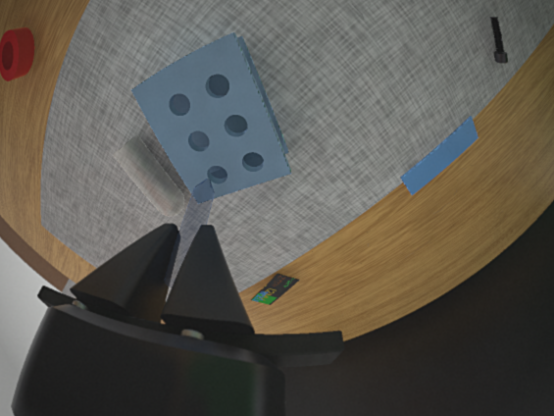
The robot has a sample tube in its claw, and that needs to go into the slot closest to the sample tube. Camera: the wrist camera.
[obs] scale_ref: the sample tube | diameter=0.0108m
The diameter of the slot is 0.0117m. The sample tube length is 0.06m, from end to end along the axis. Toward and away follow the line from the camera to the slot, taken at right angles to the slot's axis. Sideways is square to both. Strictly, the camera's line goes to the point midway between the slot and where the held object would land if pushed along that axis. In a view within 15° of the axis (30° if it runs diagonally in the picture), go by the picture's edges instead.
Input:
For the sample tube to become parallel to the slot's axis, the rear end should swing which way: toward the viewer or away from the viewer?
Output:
toward

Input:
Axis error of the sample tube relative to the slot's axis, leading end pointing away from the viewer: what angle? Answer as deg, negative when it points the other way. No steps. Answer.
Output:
-5

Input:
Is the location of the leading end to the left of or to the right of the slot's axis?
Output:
left

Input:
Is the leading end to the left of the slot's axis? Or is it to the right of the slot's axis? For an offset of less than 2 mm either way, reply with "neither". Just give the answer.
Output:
left

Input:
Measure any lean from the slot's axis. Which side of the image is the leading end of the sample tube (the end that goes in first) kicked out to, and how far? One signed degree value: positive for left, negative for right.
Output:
4°

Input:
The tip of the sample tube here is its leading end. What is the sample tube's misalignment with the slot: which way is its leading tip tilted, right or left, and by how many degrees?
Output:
Left, 4 degrees

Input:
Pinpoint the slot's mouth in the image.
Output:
x=217, y=174

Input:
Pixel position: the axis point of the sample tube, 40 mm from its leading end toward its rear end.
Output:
x=189, y=240

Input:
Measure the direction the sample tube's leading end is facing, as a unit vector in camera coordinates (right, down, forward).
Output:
[-0.01, -0.64, 0.76]

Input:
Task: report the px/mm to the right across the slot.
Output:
1.8

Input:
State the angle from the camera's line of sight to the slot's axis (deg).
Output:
33°

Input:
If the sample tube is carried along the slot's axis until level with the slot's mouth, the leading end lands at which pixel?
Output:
x=210, y=174

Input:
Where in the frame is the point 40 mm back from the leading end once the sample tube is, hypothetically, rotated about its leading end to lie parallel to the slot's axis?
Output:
x=185, y=233

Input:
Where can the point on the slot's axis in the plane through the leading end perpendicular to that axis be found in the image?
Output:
x=214, y=181
